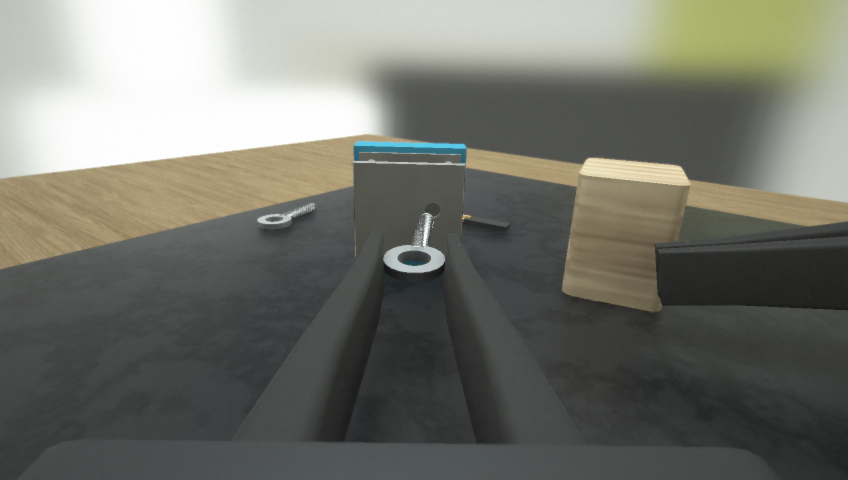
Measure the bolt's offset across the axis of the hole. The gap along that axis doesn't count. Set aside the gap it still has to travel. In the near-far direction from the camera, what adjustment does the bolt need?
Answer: Move it nearer the camera.
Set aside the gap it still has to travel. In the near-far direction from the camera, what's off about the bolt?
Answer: It's too far from the camera.
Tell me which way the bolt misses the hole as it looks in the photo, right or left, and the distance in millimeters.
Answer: Left, 2.8 millimeters
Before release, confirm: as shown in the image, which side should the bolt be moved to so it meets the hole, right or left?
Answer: Right
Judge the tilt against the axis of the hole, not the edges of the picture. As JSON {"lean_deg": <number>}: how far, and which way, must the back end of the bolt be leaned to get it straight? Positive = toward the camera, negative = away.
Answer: {"lean_deg": 3.4}
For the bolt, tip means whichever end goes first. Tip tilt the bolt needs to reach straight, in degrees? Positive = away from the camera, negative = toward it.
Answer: +3.4°
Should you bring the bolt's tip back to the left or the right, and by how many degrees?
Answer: The left, 7.4°
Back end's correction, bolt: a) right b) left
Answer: a
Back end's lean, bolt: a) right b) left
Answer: b
